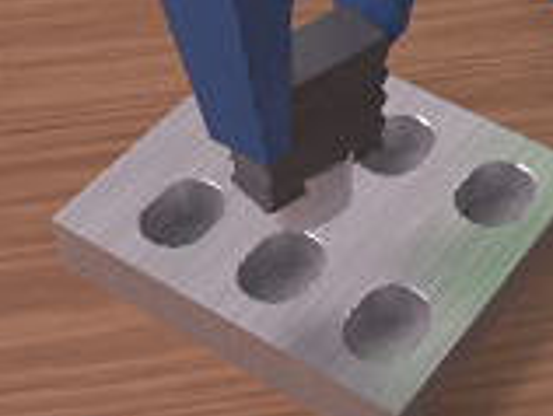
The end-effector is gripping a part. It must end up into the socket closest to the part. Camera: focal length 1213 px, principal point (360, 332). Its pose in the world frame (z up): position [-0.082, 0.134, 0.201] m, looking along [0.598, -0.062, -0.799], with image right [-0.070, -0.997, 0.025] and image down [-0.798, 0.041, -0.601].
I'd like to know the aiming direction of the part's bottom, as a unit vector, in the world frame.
[0.00, 0.00, -1.00]

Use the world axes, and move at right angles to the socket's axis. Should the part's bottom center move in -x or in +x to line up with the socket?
+x

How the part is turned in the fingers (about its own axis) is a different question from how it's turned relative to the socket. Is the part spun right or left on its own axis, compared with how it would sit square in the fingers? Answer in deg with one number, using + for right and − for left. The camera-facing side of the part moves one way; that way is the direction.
-16

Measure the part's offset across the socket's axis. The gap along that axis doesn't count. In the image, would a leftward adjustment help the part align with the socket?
Yes

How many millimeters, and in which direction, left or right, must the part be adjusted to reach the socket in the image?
5.6 mm, left

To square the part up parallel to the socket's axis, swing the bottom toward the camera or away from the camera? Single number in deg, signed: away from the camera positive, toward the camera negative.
0

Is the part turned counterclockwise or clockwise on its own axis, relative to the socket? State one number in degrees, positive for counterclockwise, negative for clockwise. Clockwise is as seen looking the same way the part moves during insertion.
-15

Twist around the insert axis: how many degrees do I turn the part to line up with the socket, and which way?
15°, counterclockwise

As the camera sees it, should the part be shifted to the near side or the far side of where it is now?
the far side

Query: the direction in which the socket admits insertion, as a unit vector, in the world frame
[0.00, 0.00, -1.00]

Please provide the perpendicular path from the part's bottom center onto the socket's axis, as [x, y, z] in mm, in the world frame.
[3.2, 5.6, 0.0]

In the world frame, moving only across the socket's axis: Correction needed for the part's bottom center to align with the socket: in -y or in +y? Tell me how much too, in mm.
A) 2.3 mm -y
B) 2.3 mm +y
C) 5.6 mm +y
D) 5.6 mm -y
C
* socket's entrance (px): (281, 265)
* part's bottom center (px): (309, 201)
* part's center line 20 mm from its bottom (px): (308, 121)
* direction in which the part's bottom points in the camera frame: [-0.02, 0.60, 0.80]
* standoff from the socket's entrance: 21.7 mm
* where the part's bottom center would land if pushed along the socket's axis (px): (310, 276)
